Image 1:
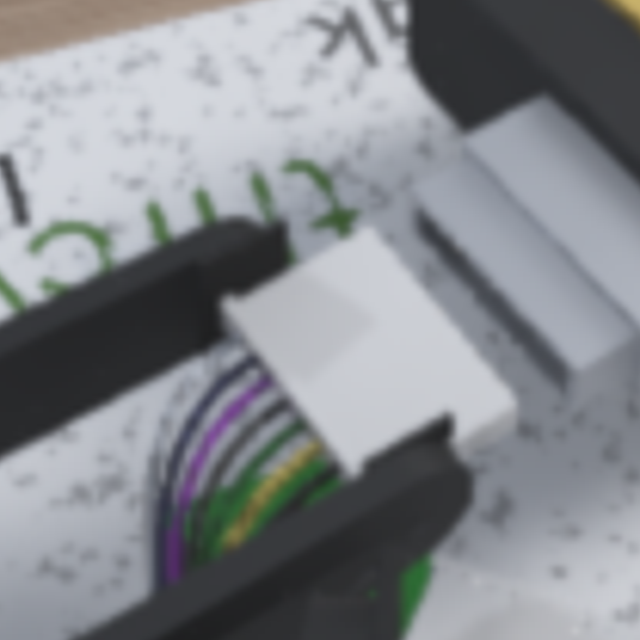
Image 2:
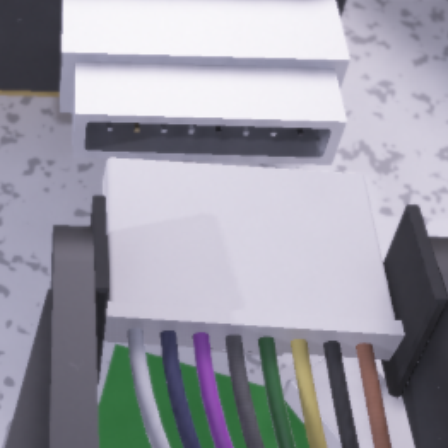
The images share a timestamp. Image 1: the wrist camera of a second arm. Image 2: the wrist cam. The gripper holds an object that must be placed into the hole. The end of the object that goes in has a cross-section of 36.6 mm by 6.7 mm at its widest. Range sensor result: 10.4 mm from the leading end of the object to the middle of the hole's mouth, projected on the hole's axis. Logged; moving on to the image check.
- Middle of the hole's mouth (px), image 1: (489, 297)
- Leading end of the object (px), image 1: (441, 323)
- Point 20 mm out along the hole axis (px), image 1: (378, 362)
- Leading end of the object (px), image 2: (231, 177)
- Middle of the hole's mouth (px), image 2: (205, 139)
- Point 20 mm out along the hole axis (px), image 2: (218, 250)
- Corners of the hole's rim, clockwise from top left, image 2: (86, 121), (332, 128), (322, 157), (84, 150)
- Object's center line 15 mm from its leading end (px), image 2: (242, 270)
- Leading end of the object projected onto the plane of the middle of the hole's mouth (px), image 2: (224, 122)
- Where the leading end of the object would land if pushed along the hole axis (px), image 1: (500, 289)
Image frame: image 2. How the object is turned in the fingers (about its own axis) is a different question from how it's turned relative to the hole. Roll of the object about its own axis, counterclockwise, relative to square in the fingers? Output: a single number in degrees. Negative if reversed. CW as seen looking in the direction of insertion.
-3
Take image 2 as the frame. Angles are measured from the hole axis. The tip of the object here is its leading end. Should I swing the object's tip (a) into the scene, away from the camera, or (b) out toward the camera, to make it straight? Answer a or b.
a
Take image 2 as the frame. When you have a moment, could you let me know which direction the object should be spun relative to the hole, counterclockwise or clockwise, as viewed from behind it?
Counterclockwise
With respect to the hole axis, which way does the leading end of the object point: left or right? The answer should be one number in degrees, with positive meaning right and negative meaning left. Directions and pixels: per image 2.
1
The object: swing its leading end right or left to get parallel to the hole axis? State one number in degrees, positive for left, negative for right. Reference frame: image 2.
1
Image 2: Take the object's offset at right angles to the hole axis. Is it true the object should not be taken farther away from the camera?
No
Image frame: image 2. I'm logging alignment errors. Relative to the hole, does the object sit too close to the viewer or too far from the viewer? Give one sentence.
It sits too close to the viewer.
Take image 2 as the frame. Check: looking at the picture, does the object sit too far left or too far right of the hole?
Too far right
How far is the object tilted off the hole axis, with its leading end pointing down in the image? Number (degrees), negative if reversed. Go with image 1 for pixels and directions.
-1
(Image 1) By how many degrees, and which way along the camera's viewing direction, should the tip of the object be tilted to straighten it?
3° away from the camera
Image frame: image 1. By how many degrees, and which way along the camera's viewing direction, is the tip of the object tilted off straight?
3° toward the camera
